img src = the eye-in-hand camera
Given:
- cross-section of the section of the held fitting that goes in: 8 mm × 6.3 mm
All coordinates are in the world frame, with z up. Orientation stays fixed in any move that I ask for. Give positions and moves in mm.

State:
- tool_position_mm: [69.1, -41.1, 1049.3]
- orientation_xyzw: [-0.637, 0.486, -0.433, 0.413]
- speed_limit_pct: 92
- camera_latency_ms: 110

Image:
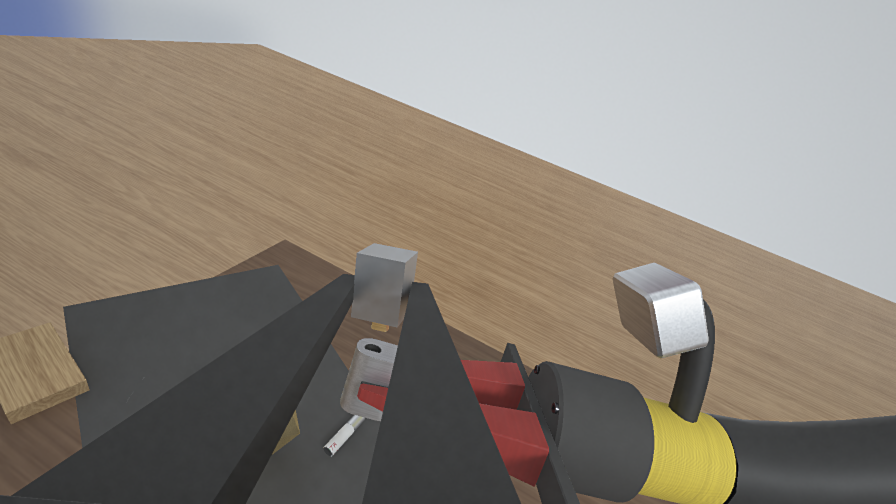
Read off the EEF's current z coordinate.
1049.3 mm

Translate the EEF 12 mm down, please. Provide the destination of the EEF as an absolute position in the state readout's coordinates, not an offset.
[69.1, -41.1, 1037.3]
